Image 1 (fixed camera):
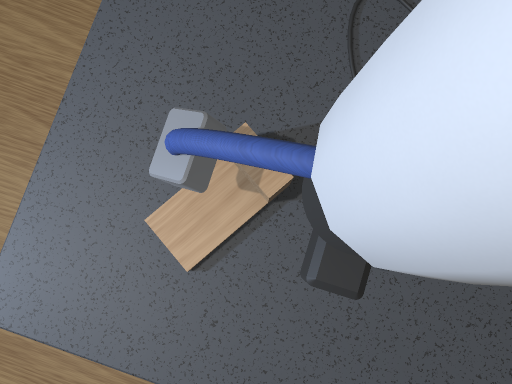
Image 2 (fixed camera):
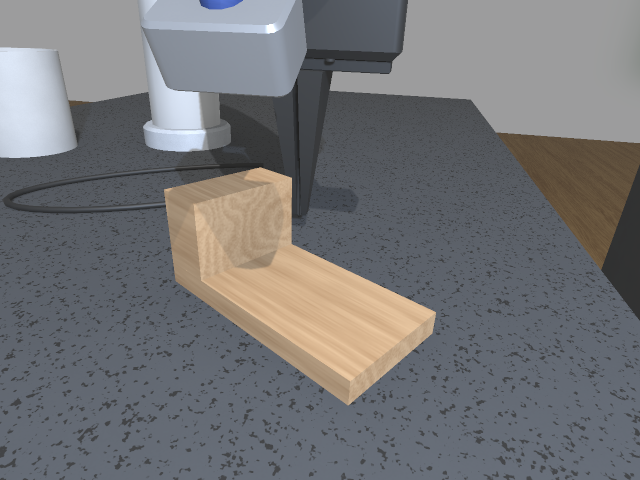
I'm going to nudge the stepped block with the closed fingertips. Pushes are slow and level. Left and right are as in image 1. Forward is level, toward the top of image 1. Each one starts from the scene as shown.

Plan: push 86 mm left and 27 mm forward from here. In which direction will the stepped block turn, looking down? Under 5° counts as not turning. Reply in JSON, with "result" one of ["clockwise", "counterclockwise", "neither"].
{"result": "counterclockwise"}

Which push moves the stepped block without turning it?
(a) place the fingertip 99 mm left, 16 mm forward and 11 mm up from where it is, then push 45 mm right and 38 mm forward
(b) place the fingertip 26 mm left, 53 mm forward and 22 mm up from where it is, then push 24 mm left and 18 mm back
(b)

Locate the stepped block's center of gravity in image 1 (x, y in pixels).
(234, 186)

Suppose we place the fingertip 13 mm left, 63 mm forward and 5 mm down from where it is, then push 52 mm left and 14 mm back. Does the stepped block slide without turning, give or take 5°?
No.

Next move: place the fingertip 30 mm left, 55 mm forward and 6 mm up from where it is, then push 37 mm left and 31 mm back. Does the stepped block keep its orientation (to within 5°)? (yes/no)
yes

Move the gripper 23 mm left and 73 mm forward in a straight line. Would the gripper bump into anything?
No

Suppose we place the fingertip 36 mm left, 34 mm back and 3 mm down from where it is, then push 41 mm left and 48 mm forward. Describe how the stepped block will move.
It slides, and turns clockwise by about 15° (seen from above).

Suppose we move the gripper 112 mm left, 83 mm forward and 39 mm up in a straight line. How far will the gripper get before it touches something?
About 28 mm

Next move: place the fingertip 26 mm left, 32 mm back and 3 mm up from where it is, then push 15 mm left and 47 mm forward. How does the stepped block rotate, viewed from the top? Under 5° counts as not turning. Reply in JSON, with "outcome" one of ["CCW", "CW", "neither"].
{"outcome": "CCW"}

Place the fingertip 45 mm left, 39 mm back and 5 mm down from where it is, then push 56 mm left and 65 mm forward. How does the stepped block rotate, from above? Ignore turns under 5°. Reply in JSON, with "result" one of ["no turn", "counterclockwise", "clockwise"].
{"result": "clockwise"}
